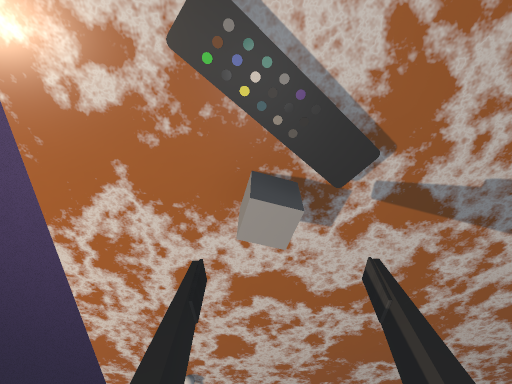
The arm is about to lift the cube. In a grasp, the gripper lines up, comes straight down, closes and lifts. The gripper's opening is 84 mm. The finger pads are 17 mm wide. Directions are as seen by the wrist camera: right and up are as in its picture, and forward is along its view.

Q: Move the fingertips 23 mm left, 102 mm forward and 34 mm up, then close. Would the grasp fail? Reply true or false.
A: true

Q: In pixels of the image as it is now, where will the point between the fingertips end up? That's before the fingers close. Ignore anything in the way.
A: [247, 198]

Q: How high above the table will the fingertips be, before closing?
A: 13 mm
